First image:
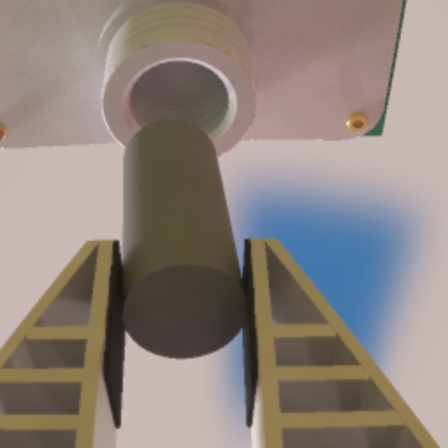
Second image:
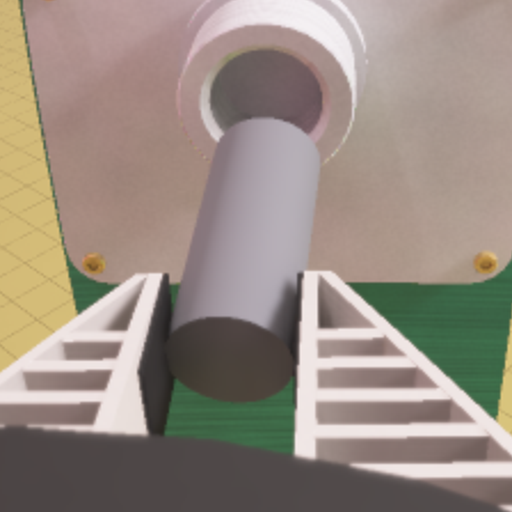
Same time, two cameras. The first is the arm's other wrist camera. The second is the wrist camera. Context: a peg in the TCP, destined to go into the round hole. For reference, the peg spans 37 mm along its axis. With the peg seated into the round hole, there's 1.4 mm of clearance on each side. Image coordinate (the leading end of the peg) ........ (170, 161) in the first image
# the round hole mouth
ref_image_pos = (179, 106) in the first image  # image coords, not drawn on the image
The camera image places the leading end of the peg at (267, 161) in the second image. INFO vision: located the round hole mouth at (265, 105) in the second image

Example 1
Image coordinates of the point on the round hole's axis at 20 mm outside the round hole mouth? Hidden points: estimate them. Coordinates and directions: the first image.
(179, 178)
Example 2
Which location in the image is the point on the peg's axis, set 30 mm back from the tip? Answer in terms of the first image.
(181, 277)
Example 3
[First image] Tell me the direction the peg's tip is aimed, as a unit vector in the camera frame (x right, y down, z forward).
[-0.09, -0.68, 0.73]
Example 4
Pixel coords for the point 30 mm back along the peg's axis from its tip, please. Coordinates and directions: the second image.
(237, 315)
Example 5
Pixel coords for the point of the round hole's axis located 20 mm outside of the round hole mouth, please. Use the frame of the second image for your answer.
(254, 166)
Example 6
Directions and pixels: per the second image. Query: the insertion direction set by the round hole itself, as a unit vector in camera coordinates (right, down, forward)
[0.02, -0.66, 0.75]
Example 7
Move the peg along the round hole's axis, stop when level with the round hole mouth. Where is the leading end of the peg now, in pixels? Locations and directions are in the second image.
(275, 110)
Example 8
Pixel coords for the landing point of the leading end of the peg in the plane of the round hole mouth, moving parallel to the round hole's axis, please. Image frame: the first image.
(170, 103)
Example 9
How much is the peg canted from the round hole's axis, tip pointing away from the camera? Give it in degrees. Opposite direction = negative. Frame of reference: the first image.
9
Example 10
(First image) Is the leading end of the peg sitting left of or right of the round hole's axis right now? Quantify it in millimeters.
Left, 1.5 mm
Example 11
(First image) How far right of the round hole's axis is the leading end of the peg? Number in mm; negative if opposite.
-1.5
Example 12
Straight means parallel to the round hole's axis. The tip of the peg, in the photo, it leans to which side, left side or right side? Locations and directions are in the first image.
left
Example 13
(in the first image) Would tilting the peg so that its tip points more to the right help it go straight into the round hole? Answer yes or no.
yes
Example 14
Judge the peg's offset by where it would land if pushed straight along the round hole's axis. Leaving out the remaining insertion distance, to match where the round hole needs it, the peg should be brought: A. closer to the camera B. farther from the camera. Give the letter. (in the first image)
B
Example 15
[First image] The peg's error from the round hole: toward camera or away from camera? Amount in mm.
Toward camera, 0.8 mm.
